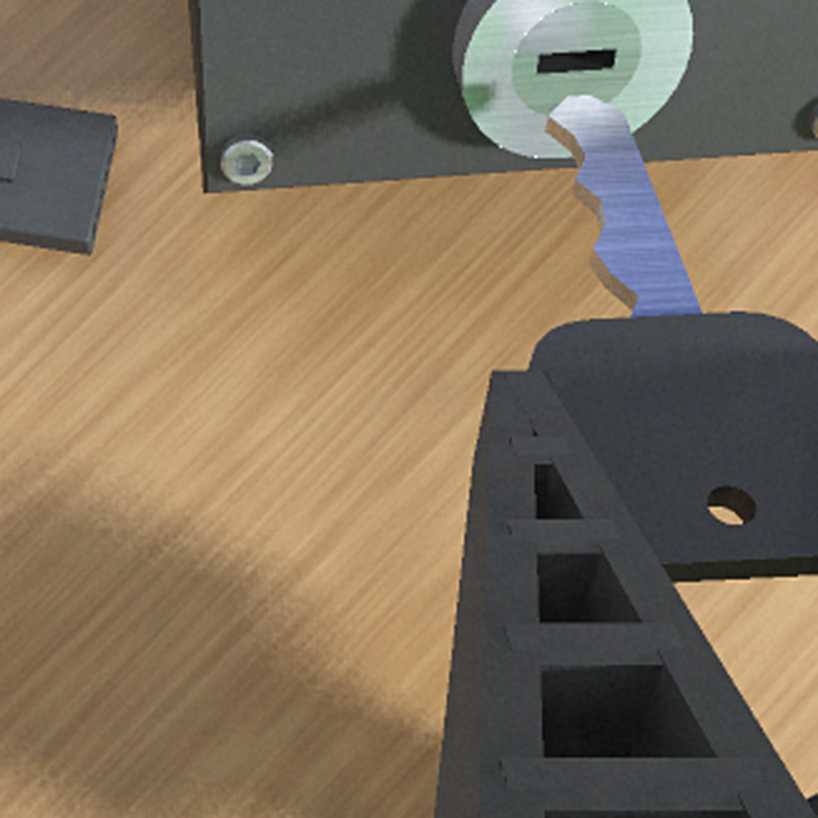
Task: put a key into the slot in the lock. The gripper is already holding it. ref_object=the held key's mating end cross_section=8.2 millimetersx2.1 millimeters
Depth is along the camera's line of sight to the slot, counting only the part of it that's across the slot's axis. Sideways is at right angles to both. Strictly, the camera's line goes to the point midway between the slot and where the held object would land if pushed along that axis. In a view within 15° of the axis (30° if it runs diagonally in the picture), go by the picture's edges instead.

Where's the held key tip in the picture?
(576, 103)

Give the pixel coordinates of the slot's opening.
(576, 61)

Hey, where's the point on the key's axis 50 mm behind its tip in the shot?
(710, 473)

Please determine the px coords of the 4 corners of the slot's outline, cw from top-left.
(538, 54), (617, 48), (613, 68), (536, 74)

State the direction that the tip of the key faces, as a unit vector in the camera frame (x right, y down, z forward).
[-0.04, -0.80, 0.60]

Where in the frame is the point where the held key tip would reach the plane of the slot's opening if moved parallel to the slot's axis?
(561, 71)

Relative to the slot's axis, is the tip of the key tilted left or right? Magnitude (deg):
right, 3 degrees

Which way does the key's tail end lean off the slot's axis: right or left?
left

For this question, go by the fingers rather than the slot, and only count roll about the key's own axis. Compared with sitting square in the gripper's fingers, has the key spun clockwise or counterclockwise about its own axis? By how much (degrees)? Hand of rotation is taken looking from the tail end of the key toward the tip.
counterclockwise, 2 degrees

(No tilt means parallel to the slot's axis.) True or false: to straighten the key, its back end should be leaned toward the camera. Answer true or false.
true

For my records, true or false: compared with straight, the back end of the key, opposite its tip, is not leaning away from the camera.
False

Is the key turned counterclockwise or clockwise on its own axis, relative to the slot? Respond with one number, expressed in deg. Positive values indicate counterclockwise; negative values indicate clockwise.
-2
